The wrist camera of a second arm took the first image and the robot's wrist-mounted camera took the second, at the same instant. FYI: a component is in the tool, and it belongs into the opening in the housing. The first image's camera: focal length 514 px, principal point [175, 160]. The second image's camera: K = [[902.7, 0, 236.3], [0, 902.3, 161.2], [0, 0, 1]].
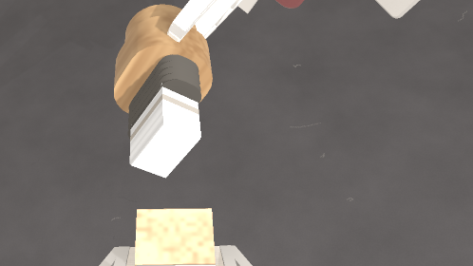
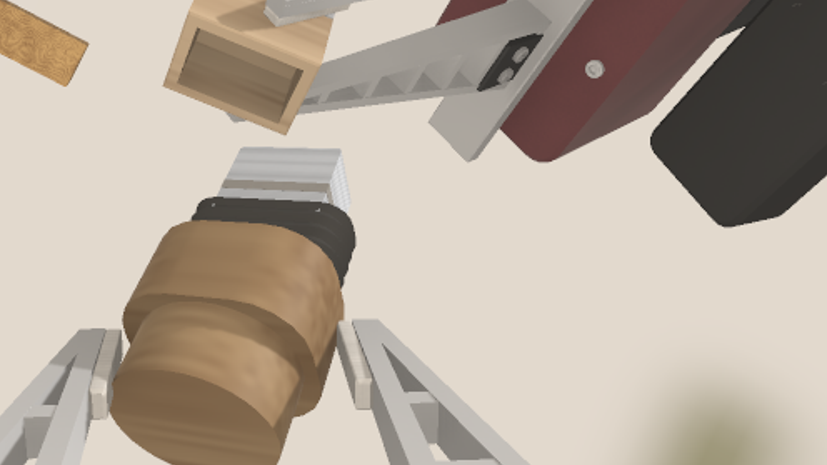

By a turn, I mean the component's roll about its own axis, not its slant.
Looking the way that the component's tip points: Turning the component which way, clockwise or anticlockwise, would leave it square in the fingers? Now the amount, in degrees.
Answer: 12.5 degrees clockwise
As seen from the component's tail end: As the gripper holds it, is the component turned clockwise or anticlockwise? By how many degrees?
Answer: 12.5 degrees anticlockwise
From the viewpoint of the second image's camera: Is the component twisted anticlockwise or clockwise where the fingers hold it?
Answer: anticlockwise
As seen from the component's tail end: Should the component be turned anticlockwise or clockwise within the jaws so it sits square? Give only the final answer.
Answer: clockwise
